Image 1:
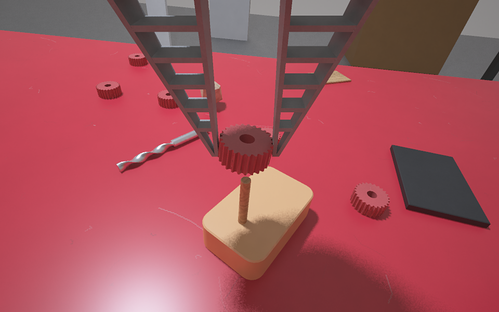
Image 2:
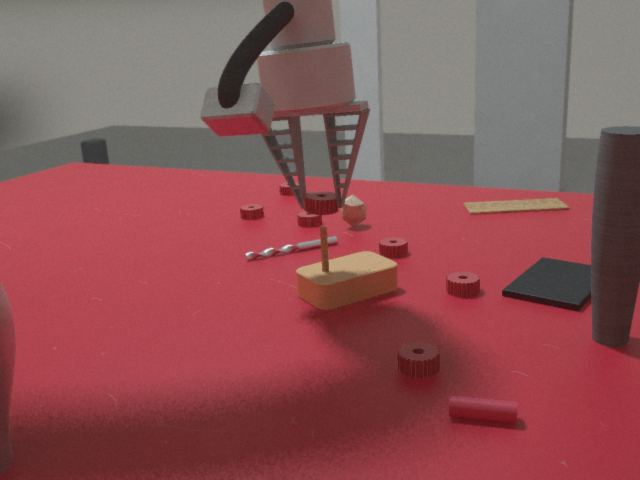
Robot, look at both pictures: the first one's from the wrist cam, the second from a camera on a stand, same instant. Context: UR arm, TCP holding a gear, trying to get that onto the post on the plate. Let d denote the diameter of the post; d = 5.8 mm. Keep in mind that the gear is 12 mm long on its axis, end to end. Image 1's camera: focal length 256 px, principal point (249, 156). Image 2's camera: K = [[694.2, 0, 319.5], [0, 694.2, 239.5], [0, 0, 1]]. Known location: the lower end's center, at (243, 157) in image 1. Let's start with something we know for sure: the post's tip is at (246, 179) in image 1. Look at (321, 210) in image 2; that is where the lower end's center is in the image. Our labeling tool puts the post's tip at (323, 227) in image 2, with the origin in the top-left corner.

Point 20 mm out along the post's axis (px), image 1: (248, 151)
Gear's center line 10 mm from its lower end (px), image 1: (246, 142)
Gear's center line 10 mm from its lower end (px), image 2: (321, 198)
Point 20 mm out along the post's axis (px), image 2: (322, 203)
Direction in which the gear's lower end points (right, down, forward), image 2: [-0.02, 0.94, 0.34]
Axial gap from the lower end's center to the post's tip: 13 mm
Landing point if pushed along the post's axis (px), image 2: (322, 226)
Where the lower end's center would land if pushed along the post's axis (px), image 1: (242, 176)

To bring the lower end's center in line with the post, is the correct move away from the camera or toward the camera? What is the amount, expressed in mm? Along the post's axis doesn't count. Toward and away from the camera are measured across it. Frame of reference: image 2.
Toward, 3 mm

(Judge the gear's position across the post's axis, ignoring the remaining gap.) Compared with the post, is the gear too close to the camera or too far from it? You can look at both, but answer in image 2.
Too far

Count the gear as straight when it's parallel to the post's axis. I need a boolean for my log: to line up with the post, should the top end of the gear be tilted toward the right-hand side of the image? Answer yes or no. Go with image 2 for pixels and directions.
no

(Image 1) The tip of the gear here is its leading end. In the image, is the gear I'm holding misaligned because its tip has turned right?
No
